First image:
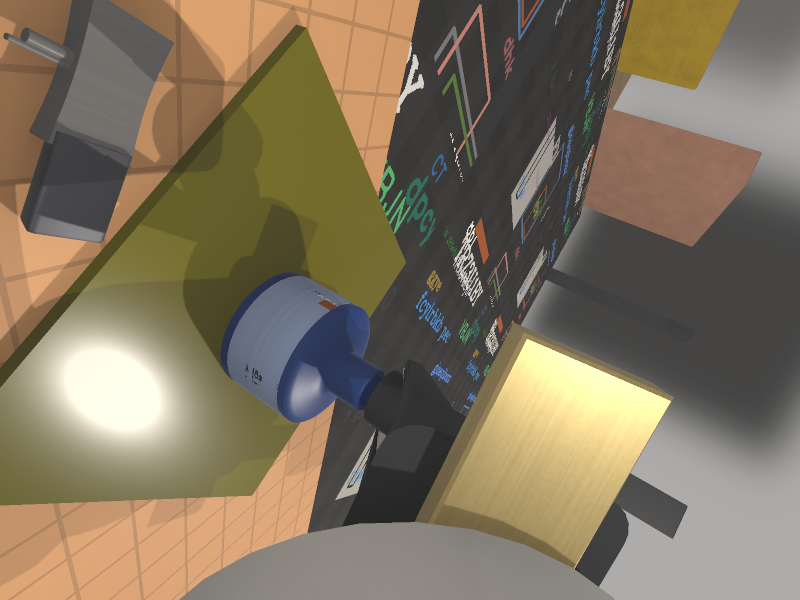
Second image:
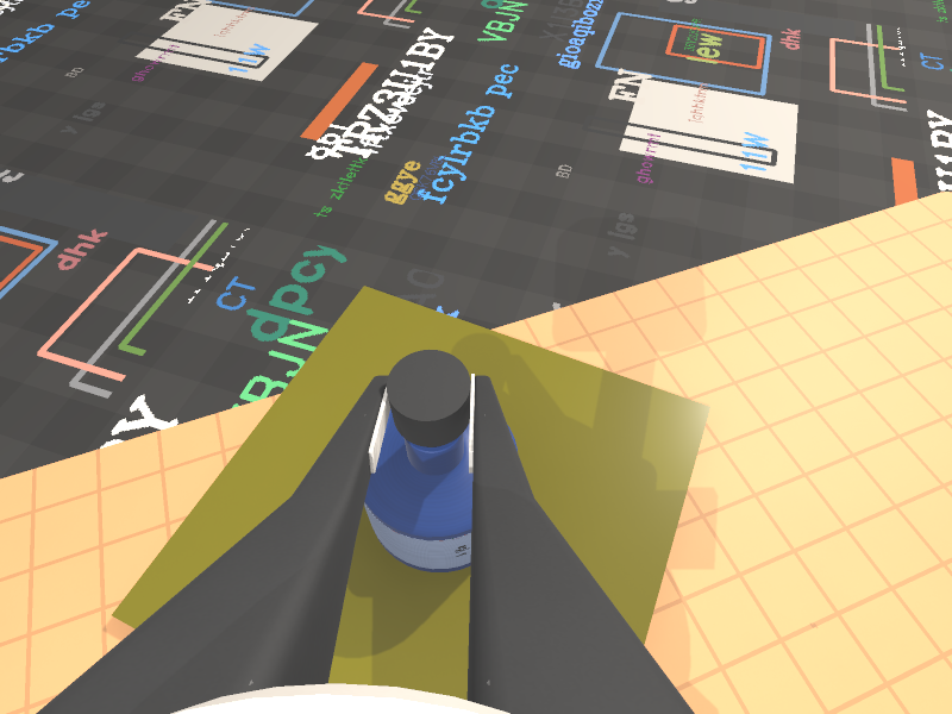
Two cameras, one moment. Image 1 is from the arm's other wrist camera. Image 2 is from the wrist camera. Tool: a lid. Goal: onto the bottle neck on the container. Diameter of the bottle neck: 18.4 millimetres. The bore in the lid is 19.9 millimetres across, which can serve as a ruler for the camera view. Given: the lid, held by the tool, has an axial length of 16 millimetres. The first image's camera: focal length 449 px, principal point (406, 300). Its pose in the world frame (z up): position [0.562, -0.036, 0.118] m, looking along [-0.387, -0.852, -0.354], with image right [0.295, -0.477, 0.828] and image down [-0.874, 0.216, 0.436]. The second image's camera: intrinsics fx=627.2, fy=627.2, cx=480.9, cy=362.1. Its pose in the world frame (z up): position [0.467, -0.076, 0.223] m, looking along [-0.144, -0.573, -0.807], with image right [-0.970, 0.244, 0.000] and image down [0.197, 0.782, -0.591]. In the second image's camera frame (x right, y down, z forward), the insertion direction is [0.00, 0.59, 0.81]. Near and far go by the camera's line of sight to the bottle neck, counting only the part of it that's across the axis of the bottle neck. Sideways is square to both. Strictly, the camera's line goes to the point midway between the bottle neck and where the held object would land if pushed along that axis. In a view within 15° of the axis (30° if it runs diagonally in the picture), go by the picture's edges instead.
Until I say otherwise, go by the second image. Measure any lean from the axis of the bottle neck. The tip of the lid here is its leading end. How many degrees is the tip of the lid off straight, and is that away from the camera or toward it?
3°, away from the camera

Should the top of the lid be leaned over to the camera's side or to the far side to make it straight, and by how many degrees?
To the far side, 3 degrees.

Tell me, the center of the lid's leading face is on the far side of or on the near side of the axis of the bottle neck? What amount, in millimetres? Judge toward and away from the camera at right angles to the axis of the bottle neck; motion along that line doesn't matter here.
Far side, 1.9 mm

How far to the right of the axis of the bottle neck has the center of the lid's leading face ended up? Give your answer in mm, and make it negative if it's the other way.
0.3
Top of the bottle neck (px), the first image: (370, 390)
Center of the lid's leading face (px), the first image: (382, 395)
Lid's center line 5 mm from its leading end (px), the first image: (392, 402)
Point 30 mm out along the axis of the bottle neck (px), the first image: (434, 431)
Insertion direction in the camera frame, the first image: [-0.83, -0.44, 0.35]
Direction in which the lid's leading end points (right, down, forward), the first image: [-0.81, -0.44, 0.39]
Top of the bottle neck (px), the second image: (432, 425)
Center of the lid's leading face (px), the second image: (432, 412)
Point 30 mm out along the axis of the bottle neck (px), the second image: (425, 367)
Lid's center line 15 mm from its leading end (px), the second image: (428, 386)
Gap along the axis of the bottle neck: 4.5 mm
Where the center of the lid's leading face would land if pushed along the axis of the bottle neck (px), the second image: (433, 420)
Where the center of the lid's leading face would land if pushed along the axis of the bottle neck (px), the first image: (373, 389)

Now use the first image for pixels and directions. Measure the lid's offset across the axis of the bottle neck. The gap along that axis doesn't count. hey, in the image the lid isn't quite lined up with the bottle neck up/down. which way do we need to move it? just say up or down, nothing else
down
